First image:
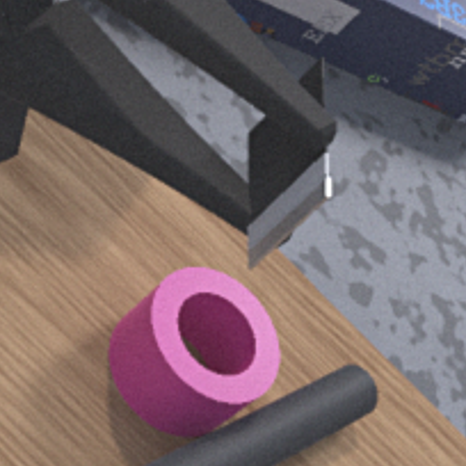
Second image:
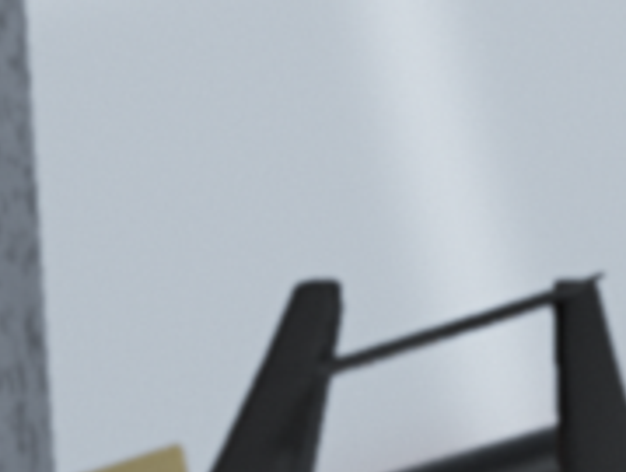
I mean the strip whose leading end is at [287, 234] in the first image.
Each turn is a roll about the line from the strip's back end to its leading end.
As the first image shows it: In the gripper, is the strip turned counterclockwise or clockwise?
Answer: clockwise
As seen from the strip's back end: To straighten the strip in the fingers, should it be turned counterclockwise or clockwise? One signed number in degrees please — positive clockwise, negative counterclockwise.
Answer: 17
